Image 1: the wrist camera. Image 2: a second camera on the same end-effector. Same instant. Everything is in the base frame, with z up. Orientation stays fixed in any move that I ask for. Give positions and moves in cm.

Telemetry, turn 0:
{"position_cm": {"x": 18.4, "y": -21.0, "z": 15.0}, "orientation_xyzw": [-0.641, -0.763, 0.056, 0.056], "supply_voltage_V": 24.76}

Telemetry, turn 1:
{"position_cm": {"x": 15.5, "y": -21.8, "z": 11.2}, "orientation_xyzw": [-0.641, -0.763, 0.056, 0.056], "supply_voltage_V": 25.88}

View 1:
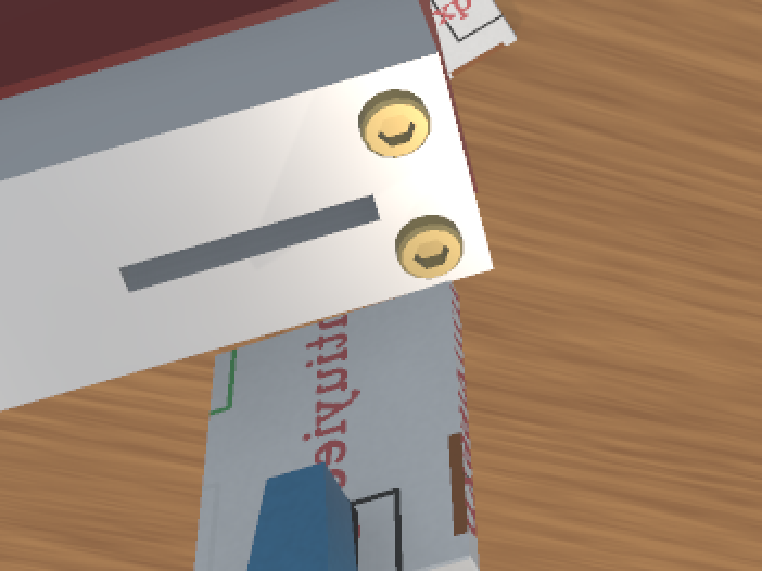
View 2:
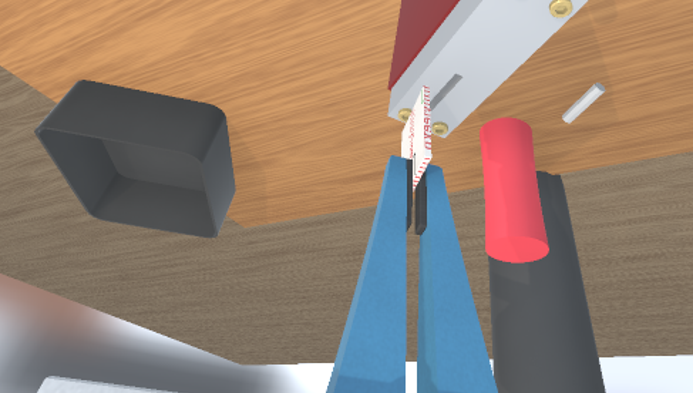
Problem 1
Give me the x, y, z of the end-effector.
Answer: {"x": 15.5, "y": -21.8, "z": 11.2}

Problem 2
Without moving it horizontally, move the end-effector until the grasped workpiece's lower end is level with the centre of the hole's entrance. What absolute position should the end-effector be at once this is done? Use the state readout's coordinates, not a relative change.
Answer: {"x": 15.5, "y": -21.8, "z": 10.6}
